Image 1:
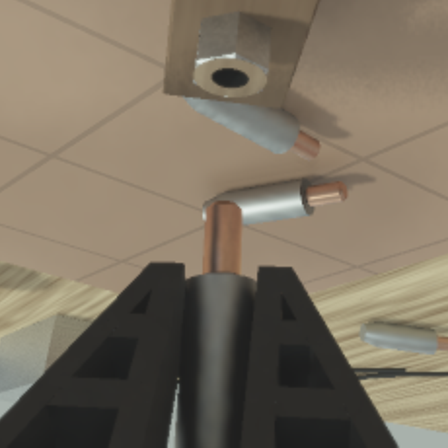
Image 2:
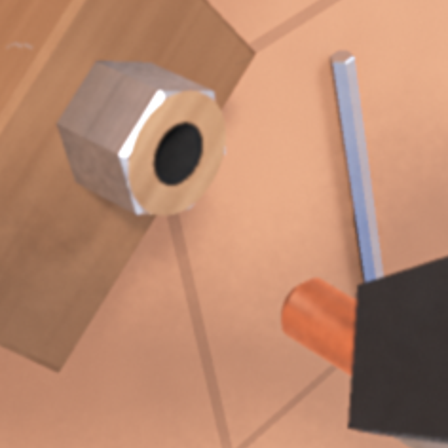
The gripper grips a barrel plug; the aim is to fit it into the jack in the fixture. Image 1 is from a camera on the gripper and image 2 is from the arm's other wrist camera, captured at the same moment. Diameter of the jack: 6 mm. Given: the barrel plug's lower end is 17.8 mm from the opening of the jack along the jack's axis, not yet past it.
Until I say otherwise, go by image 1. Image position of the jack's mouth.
(230, 78)
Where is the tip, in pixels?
(224, 204)
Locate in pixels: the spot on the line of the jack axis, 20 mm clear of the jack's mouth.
(218, 200)
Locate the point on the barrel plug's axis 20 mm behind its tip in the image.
(218, 353)
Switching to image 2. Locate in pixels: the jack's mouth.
(178, 154)
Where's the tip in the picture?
(297, 302)
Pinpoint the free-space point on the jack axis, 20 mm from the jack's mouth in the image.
(350, 238)
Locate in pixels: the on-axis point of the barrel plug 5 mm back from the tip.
(342, 330)
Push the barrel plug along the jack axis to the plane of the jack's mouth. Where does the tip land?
(148, 223)
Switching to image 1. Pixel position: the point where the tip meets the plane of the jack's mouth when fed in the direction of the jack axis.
(233, 100)
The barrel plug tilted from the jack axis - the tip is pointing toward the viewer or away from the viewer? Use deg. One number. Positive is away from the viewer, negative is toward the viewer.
-3
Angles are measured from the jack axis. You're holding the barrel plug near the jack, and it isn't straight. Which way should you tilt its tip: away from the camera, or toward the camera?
away
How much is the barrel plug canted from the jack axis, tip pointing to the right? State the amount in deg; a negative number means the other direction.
-3
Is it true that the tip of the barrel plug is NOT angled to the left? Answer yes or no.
no
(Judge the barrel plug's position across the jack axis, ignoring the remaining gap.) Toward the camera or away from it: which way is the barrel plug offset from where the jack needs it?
Away
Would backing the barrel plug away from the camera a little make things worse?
Yes
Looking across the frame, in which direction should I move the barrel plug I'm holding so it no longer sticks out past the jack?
To the left.
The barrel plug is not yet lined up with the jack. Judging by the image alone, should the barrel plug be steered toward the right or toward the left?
Toward the left
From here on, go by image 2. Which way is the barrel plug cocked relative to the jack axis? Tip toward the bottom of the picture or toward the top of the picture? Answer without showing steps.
Up
